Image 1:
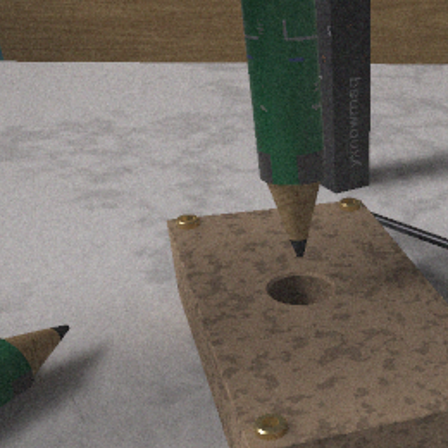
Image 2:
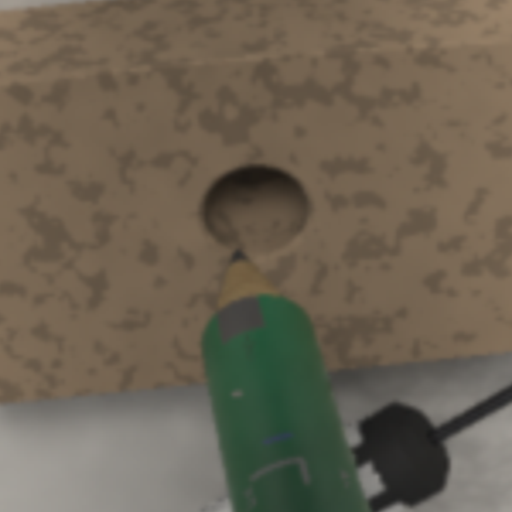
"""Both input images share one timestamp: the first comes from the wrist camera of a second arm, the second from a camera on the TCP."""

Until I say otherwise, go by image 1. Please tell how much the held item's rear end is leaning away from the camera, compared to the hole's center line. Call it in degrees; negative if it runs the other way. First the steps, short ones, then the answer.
Leading end at x=300, y=256
50 mm back along its center line: x=281, y=34
If it were straight, that would be at x=287, y=38
The difference has a component of 5.6 px farther from the camera
At about 1.11 px/mm, that's 5.6 / 1.11 = 5.0 mm
Its rear end leans asin(5.0 / 50) = 6° that way, so its leading end points closer to the camera
Answer: 6

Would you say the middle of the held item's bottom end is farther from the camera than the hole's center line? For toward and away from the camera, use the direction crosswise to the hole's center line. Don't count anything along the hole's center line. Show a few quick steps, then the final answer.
Image 1: leading end at x=300, y=256, hole at x=301, y=287
Image 2: leading end at x=237, y=253, hole at x=256, y=213
Let g be the gap along the axis, d the offset away from image 1's camera, and s the offset to the right in image 1
s ≈ 0.2 mm
In image 1 it looks 7.7 mm out along the axis: 0.88 g + 0.48 d = 7.7
In image 2 it looks -3.0 mm across the axis (right is positive): 0.98 d - 0.21 s = -3.0
Solving: g = 10.4 mm, d = -3.0 mm
Answer: No
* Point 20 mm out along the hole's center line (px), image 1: x=296, y=215
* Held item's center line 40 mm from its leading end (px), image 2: x=283, y=446
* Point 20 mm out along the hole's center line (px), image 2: x=261, y=295
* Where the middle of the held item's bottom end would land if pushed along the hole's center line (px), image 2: x=236, y=213
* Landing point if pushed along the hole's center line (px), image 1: x=302, y=293
